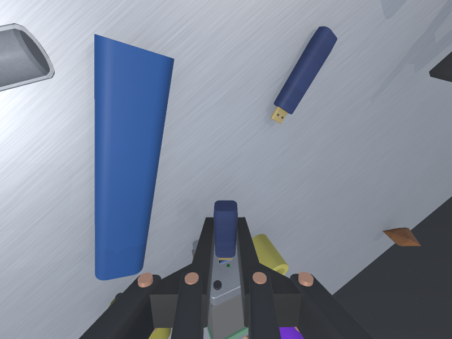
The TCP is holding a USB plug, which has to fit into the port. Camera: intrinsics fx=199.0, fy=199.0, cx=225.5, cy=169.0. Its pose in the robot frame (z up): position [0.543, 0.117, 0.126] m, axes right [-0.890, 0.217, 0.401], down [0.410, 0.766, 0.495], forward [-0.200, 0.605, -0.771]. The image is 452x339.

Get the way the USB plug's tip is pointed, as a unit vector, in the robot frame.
[0.22, 0.97, -0.06]
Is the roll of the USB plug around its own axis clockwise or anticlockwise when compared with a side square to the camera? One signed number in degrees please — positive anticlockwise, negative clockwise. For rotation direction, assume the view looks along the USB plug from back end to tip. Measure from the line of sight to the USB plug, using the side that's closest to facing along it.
1
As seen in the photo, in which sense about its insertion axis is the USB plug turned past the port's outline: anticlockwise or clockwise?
clockwise
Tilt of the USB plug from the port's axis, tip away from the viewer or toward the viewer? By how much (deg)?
away, 3°
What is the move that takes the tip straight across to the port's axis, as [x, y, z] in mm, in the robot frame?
[-0.1, 0.0, 0.1]
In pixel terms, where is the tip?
(225, 258)
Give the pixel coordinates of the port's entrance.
(225, 259)
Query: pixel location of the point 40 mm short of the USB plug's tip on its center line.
(225, 214)
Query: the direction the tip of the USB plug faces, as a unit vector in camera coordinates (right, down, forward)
[-0.01, 0.81, 0.59]
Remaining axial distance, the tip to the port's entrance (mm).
1.3 mm
